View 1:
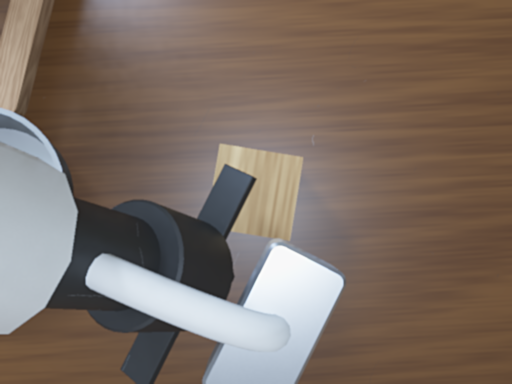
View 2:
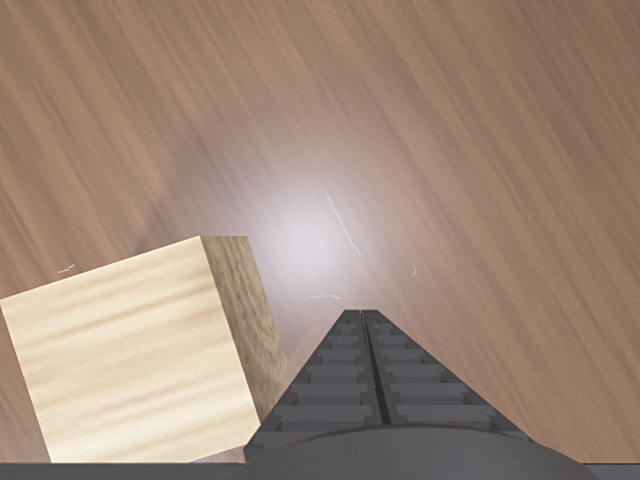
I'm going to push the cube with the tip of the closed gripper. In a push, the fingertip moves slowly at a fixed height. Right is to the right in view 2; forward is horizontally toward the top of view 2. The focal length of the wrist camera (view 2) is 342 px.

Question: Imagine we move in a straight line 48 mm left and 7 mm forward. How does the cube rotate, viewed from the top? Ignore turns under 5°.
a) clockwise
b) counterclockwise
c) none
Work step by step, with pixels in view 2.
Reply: The push goes from [360, 316] to [187, 293].
In view 2, it goes mostly left.
The center of mass is at [176, 337]. Projected to the push's height, it's at [151, 355].
The push's line passes above the center of mass.
Pushing left, above the center of mass, turns it counterclockwise.
Answer: b
